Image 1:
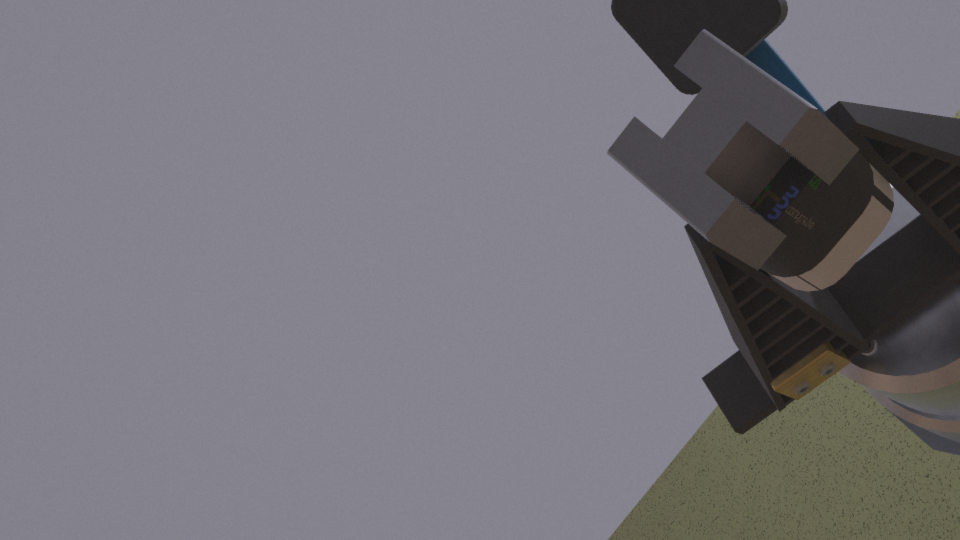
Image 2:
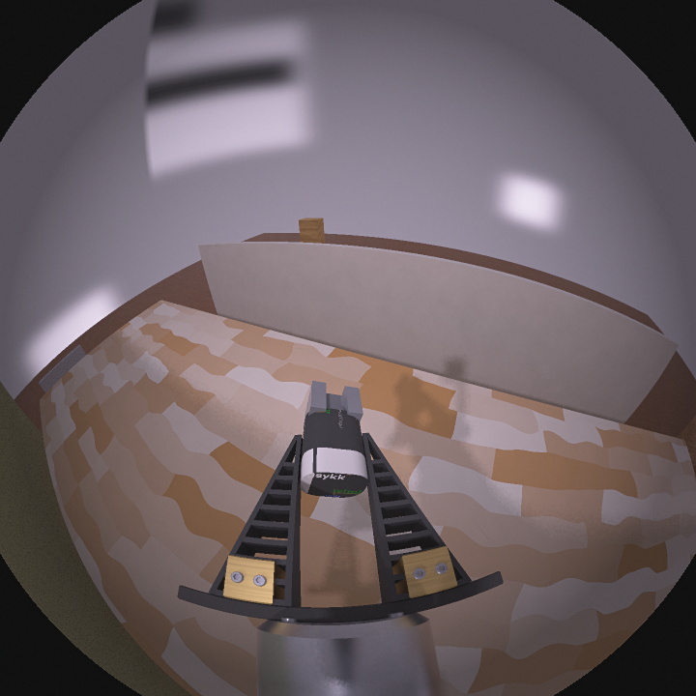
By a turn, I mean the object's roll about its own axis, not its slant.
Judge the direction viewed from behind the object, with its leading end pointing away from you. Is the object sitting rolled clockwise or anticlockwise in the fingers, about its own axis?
Clockwise
